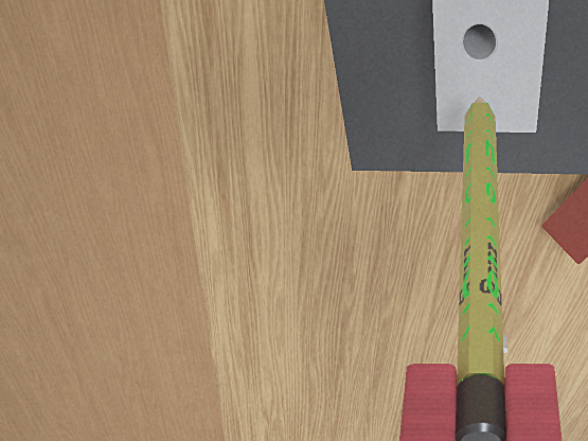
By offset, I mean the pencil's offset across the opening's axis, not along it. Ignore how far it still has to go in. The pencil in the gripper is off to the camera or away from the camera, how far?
Away from the camera, 3.4 mm.
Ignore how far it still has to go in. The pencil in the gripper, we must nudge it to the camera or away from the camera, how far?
To the camera, 3.4 mm.
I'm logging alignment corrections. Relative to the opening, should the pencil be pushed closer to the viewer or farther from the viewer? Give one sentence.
It should be pushed closer to the viewer.
